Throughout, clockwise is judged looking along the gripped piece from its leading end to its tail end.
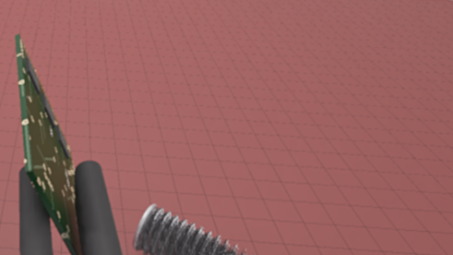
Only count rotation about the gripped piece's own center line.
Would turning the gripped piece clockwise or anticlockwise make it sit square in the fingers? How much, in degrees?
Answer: 18° anticlockwise
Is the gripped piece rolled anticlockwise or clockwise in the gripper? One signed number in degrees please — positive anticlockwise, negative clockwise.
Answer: -18
